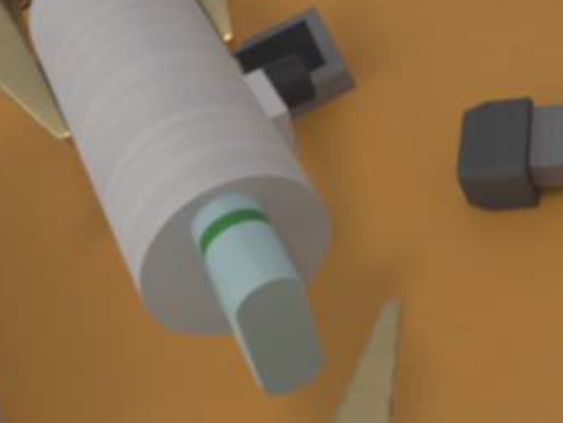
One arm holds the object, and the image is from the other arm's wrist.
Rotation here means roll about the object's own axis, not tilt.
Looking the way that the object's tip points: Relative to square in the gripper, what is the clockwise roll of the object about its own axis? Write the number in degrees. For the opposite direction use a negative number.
-12
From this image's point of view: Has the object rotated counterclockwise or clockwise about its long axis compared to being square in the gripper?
Clockwise
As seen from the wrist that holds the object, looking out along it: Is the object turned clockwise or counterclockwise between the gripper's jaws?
Counterclockwise
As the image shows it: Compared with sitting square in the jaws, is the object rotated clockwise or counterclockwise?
Clockwise
